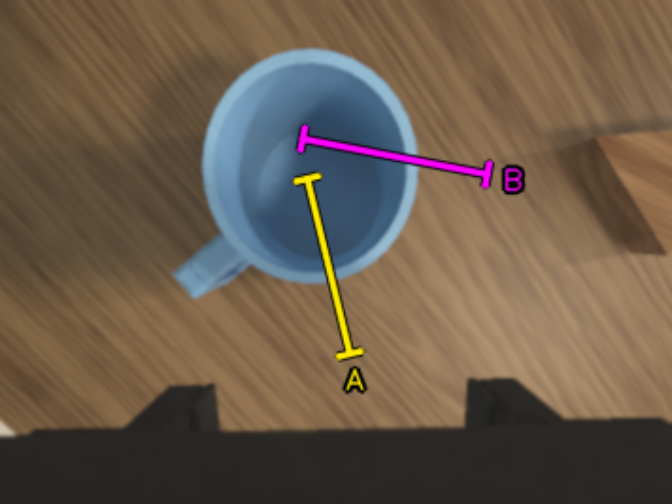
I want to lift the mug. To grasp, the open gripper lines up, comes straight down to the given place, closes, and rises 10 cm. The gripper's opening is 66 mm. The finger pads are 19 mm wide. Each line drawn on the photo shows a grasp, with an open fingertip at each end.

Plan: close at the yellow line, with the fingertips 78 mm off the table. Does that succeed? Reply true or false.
true
